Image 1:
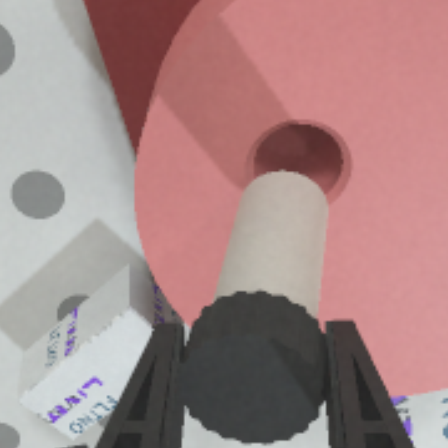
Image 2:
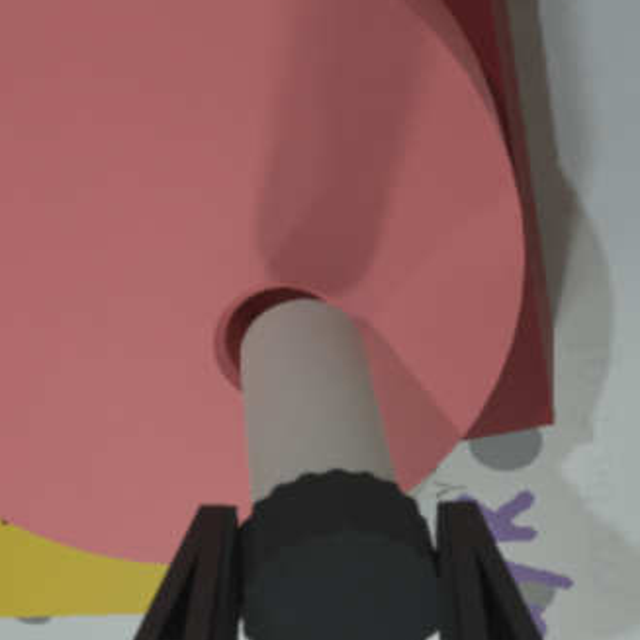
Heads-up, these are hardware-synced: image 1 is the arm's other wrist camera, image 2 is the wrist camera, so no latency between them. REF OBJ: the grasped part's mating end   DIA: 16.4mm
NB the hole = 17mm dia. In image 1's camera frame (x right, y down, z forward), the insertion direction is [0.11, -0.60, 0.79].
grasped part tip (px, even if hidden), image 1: (283, 208)
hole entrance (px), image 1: (297, 169)
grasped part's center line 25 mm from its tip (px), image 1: (269, 284)
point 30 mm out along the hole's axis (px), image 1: (303, 254)
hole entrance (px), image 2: (283, 346)
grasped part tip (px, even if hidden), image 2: (301, 351)
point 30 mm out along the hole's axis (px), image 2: (273, 470)
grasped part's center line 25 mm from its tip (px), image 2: (318, 458)
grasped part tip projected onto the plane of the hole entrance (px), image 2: (303, 321)
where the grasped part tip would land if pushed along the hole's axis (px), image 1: (282, 187)

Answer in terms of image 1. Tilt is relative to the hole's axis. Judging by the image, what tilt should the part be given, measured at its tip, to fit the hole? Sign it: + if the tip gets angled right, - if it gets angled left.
-6°

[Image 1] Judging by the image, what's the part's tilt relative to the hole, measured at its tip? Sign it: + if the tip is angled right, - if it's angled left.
6°

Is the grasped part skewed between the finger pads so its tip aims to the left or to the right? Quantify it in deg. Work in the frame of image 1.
6° right

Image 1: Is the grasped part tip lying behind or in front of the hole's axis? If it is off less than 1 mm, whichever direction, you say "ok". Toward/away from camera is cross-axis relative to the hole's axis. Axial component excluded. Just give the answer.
behind

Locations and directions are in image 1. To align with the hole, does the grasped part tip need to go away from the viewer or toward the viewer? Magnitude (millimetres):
3.7 mm toward
